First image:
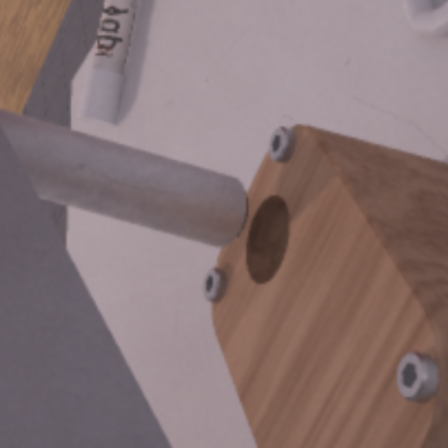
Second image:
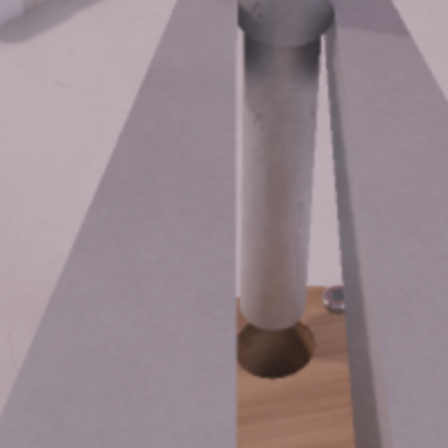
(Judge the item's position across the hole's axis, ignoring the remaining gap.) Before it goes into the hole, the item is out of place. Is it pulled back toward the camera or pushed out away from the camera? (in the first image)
Pushed out
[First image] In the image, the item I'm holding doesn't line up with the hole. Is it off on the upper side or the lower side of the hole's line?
upper
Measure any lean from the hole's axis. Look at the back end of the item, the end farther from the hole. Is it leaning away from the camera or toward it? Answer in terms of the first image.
Toward it
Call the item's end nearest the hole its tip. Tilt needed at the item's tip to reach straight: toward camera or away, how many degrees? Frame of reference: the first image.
Toward, 7.7°
